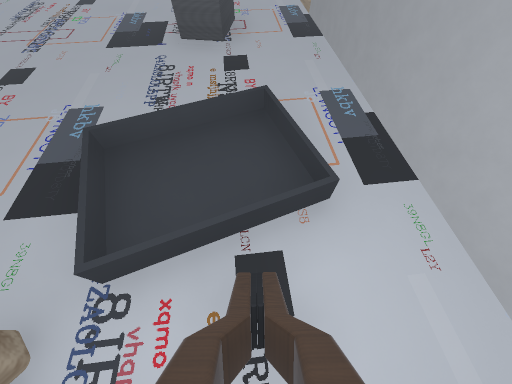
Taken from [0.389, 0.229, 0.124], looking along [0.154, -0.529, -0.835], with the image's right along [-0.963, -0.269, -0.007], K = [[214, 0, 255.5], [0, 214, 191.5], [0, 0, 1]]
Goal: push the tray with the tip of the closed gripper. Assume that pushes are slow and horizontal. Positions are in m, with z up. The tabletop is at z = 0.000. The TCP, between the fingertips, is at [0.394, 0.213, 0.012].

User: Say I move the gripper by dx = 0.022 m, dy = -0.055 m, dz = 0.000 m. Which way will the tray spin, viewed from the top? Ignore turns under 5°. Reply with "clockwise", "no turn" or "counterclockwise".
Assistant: counterclockwise

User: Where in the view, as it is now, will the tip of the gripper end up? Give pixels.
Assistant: [246, 188]
